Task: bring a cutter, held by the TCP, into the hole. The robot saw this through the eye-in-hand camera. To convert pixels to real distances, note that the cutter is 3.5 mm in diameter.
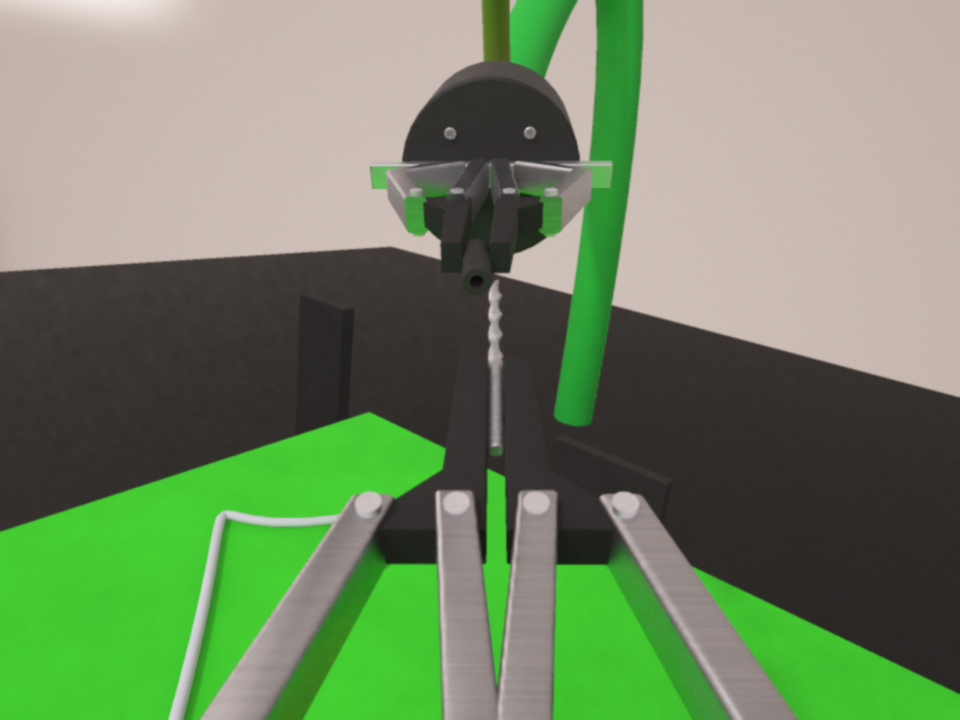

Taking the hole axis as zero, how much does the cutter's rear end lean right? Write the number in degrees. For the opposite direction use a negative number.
-2
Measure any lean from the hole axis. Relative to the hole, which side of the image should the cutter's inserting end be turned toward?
Left
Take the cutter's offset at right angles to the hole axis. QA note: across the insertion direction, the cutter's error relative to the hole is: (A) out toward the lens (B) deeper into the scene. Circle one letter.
A
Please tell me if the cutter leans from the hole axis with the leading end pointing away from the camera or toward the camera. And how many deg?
Toward, 7 degrees
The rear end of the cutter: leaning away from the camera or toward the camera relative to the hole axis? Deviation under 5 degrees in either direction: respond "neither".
Away
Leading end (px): (495, 285)
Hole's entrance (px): (476, 281)
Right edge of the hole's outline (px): (483, 281)
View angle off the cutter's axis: 31 degrees
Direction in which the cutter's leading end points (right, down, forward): [0.02, -0.61, 0.79]
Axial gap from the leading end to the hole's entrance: 8 mm
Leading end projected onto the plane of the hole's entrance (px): (494, 273)
